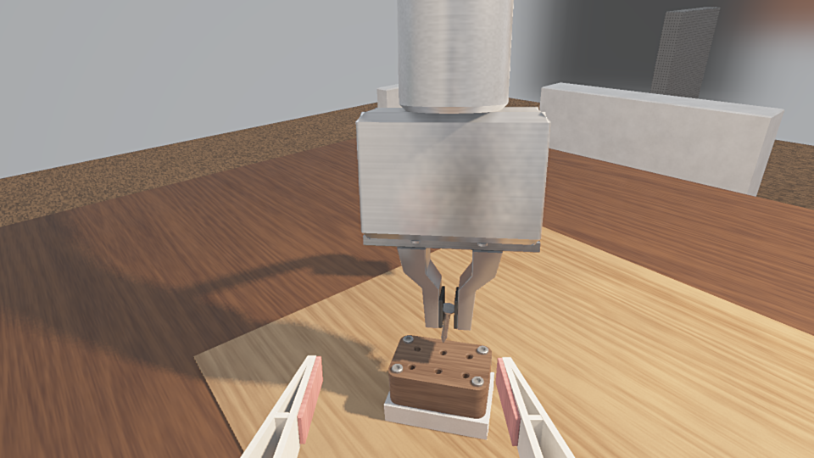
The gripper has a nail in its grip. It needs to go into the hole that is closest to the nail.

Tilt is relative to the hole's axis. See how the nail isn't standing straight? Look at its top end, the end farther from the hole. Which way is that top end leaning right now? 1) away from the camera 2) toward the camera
2

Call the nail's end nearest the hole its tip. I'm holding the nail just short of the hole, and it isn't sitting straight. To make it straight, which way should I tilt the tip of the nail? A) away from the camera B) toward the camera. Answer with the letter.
B

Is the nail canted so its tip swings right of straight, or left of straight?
Left

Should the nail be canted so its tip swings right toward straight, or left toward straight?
Right
